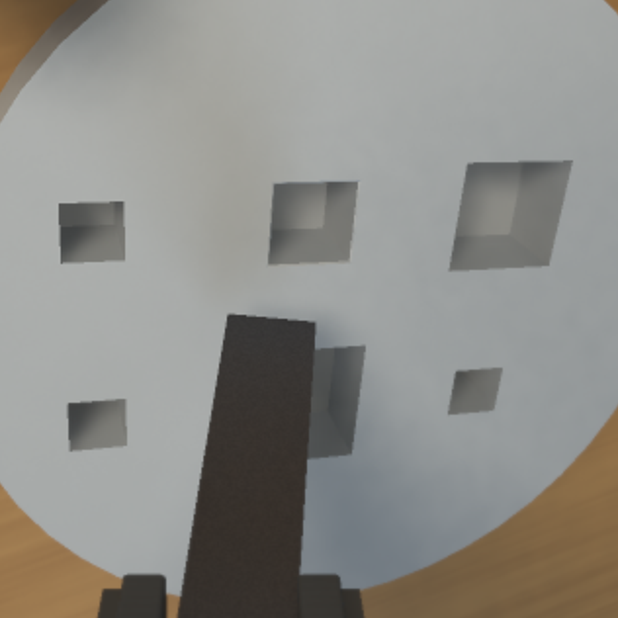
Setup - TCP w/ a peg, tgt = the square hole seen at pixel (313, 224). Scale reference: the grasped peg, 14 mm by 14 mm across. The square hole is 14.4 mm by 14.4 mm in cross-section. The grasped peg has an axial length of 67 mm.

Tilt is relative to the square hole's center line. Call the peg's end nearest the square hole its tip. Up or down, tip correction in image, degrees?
Down 15°
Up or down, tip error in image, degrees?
Up 15°
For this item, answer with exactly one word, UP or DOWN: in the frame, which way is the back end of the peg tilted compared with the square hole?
DOWN
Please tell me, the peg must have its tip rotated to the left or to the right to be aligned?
To the left.
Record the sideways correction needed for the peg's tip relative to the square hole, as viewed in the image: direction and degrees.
Left, 19°
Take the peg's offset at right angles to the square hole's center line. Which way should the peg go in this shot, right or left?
It should go right.
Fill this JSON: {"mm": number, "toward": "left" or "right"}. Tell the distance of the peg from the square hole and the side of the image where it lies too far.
{"mm": 10.2, "toward": "left"}
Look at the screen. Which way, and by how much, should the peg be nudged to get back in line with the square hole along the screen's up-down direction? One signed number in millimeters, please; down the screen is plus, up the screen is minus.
-16.6 mm
